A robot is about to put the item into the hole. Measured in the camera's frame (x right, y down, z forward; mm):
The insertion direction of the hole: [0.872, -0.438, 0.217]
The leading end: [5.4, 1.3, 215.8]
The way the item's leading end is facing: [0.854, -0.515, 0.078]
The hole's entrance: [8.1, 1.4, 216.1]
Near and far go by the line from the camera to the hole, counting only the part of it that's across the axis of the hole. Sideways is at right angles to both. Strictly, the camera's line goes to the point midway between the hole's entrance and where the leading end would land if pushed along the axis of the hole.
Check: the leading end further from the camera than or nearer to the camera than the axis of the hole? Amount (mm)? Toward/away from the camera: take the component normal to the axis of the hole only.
0 mm

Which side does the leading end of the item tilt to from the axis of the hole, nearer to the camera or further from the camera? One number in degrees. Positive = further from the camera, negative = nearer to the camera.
-8

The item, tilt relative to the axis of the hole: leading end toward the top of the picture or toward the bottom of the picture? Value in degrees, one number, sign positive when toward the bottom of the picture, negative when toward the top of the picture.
-4

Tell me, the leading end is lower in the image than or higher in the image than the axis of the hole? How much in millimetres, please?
Higher, 1 mm
